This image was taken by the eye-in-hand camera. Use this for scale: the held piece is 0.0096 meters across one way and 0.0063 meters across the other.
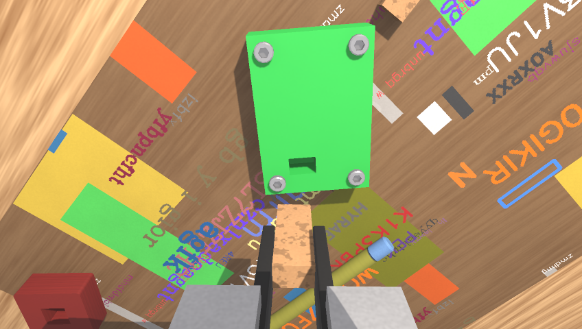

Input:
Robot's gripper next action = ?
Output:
Tilt the held piece's back end 5° away from the viewer, pivoting on its tip. Twist it 4° anticlockwise, as seen from its back end. Move the held piece 4.4 mm to the right and 3.1 mm away from the viewer. Then slide it straight in.

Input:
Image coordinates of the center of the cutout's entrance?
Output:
(302, 166)

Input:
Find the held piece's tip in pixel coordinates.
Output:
(294, 213)

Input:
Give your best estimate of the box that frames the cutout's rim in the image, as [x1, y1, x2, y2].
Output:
[288, 156, 316, 175]

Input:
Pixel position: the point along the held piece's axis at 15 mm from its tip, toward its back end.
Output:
(293, 243)

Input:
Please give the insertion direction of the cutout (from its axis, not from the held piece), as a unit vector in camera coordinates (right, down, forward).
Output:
[-0.03, -0.45, 0.89]

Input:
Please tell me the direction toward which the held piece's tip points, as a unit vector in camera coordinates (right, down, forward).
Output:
[0.01, -0.39, 0.92]

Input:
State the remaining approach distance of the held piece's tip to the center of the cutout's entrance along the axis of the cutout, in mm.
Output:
36.2 mm

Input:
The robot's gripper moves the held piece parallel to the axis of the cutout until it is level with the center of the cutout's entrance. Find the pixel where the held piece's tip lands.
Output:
(290, 160)
